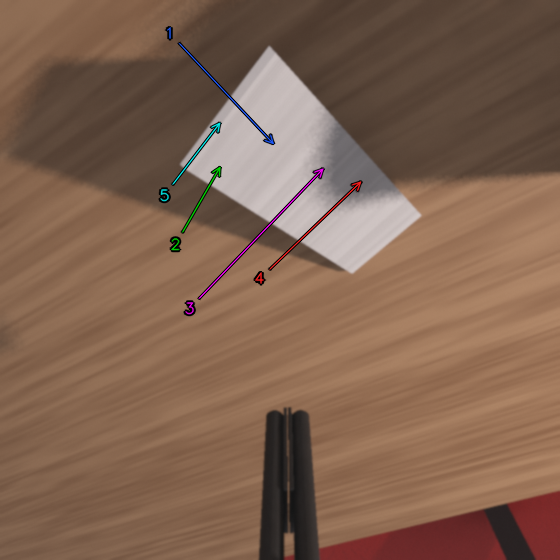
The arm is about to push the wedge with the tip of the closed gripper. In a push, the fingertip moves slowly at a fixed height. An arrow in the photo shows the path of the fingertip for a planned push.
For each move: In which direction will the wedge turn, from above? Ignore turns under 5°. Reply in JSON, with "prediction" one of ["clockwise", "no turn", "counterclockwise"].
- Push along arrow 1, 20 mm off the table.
{"prediction": "no turn"}
